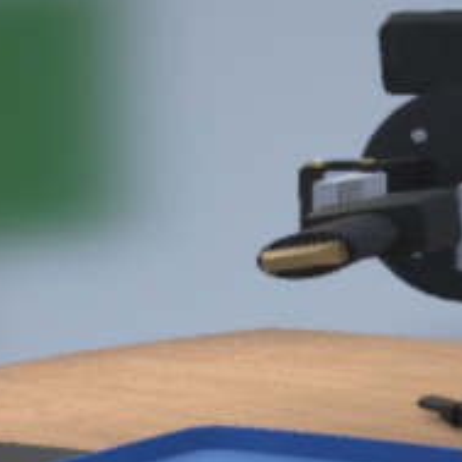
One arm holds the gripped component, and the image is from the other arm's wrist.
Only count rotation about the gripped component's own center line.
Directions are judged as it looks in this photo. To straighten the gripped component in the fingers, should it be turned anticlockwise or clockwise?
Clockwise
